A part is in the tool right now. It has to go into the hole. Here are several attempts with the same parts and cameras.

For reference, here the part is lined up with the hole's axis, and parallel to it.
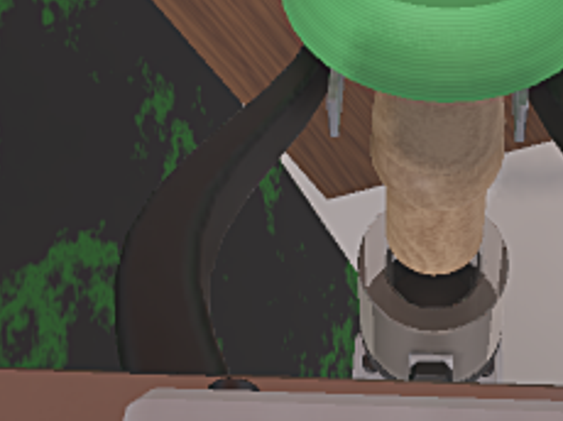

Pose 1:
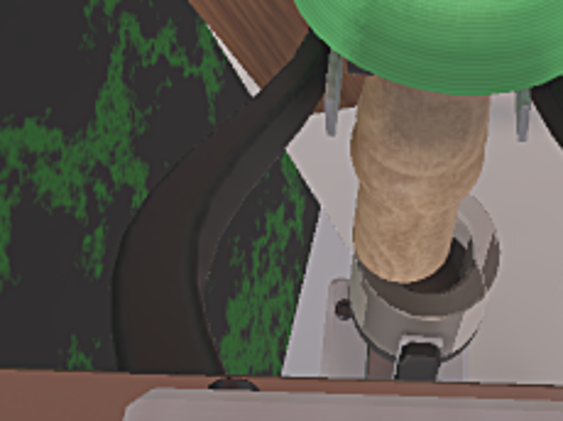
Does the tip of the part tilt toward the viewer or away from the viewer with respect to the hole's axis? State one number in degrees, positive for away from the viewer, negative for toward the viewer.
-8
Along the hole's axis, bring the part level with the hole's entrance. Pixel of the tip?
(394, 273)

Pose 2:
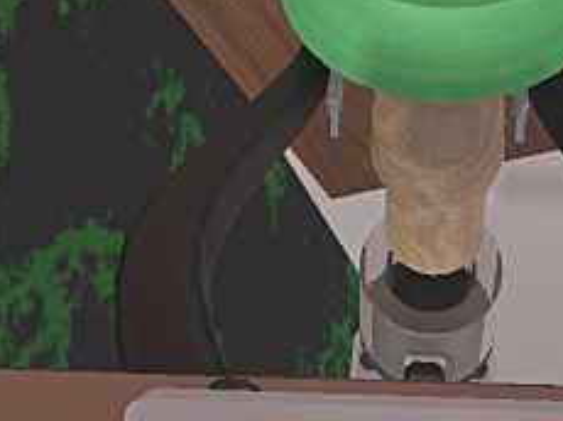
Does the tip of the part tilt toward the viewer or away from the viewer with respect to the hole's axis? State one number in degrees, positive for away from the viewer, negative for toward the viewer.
0
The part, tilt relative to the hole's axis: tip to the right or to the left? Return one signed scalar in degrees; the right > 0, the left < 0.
+1
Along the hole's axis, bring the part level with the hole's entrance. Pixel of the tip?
(430, 288)

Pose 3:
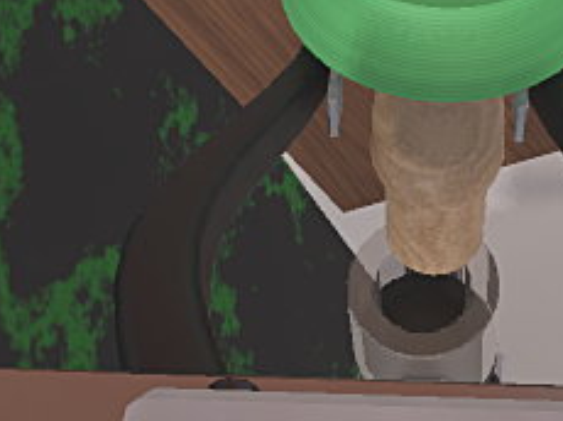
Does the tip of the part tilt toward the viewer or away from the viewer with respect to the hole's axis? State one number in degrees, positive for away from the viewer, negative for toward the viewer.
0
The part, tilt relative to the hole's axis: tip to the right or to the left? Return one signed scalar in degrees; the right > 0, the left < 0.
-2
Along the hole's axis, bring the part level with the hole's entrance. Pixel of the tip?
(435, 262)

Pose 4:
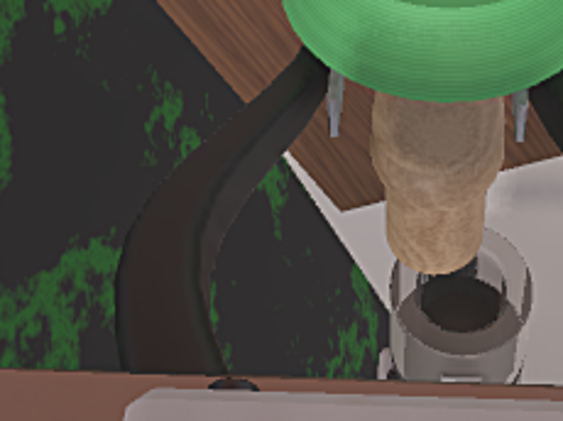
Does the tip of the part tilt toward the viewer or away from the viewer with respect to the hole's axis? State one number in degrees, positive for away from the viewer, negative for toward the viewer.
0
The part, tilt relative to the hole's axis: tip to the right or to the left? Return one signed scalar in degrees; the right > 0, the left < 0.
0
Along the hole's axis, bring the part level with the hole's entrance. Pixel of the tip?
(431, 298)

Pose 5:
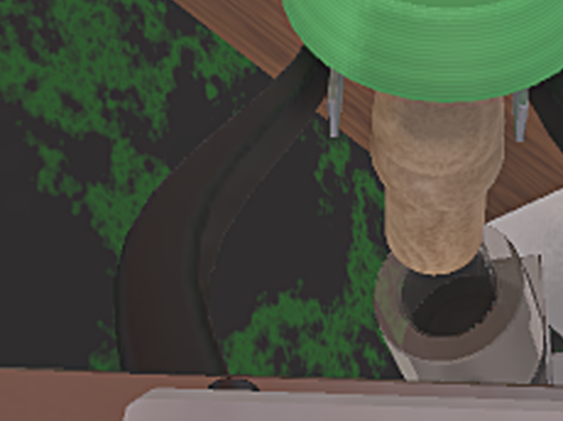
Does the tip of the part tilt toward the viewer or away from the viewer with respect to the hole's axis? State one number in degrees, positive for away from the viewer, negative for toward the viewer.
+6
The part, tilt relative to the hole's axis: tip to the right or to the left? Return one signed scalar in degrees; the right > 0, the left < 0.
-13
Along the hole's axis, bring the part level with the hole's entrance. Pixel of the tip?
(445, 258)

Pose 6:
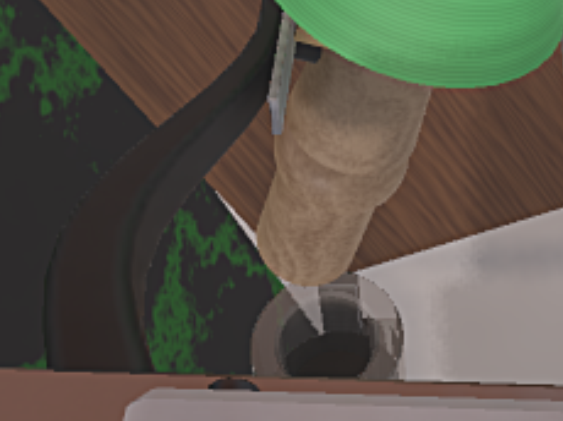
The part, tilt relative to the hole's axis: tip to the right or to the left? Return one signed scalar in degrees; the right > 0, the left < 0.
-18
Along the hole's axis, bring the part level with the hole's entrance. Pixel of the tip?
(315, 318)

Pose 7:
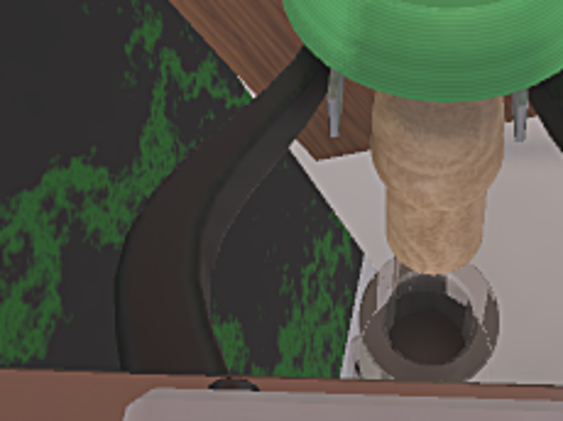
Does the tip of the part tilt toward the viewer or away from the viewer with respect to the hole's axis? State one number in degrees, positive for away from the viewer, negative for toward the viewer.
-5
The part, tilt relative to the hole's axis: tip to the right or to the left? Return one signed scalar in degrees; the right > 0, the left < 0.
+2
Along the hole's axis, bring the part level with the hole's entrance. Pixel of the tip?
(426, 304)
